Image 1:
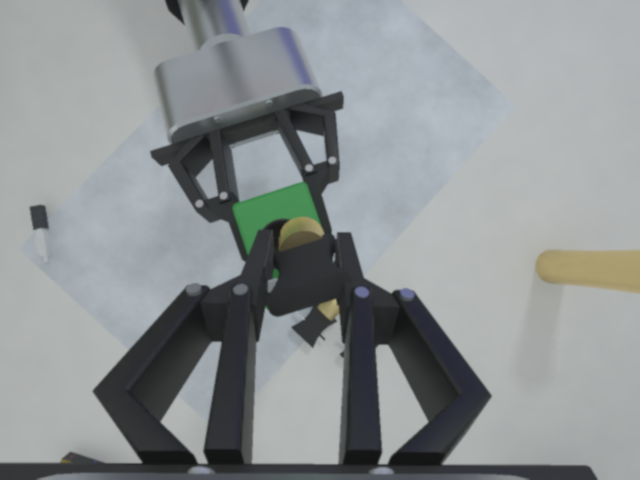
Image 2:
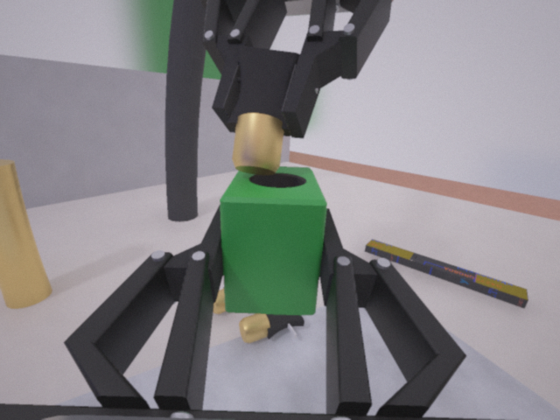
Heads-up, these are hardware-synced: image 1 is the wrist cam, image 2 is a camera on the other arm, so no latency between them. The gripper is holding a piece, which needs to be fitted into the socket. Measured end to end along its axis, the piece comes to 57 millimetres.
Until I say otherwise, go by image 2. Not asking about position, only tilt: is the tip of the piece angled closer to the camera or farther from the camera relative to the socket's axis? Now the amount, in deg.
25 degrees closer
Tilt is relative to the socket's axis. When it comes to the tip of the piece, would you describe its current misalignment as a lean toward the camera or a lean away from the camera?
Toward
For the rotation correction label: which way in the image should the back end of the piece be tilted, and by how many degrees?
Left, 6°
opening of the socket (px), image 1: (283, 244)
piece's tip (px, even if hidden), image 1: (301, 235)
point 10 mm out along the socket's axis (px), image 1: (281, 243)
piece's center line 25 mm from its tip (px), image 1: (304, 255)
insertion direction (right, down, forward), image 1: [-0.04, 0.04, 1.00]
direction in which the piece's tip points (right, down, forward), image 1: [-0.10, -0.39, 0.92]
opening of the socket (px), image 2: (277, 179)
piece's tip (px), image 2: (255, 170)
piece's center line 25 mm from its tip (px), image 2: (261, 119)
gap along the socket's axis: 4.2 mm
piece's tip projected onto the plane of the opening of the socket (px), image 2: (255, 179)
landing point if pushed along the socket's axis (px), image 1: (301, 235)
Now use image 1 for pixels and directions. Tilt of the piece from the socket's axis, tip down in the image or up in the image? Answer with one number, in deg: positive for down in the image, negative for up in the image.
-25
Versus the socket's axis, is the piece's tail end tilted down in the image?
yes
